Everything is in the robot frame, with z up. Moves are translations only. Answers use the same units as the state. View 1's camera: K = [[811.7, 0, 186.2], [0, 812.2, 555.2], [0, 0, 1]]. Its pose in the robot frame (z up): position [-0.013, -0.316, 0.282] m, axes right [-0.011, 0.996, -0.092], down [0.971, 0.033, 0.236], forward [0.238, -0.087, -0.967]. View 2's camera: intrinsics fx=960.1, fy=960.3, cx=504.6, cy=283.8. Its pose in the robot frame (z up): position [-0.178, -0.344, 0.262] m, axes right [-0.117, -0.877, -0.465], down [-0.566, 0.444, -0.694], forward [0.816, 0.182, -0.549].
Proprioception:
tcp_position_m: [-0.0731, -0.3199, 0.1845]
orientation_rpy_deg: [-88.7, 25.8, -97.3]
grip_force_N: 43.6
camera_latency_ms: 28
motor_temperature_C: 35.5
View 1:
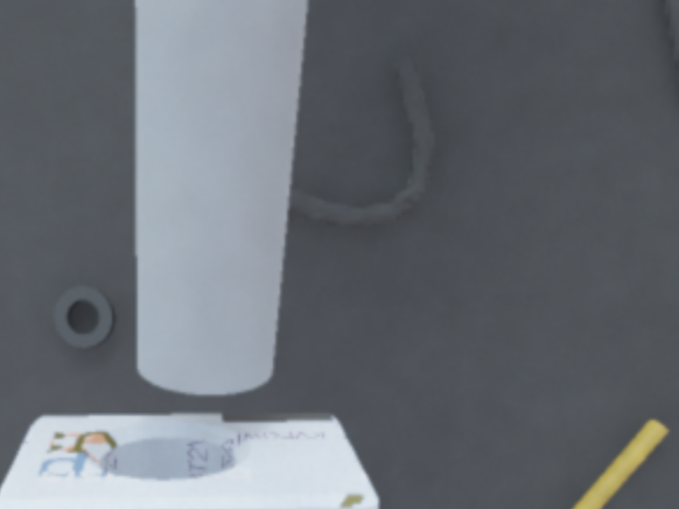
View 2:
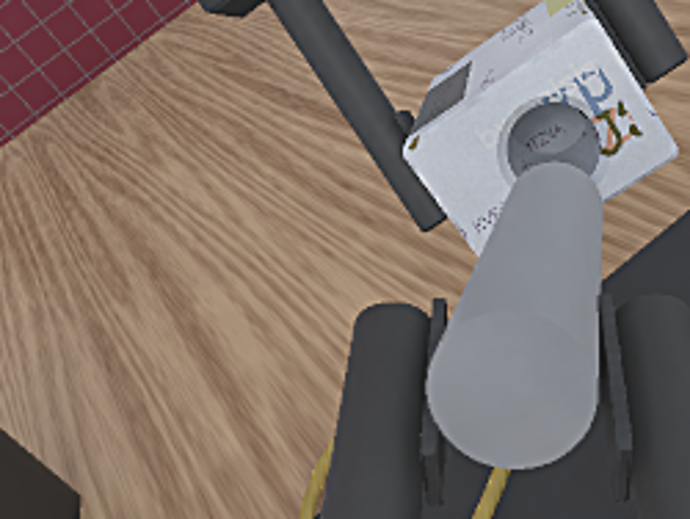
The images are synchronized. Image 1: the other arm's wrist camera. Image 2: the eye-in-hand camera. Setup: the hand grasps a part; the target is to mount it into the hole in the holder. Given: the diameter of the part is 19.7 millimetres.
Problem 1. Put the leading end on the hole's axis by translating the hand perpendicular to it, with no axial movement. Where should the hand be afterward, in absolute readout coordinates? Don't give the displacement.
[-0.0710, -0.3247, 0.1927]
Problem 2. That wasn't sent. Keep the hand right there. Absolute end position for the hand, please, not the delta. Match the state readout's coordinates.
[-0.0731, -0.3199, 0.1845]
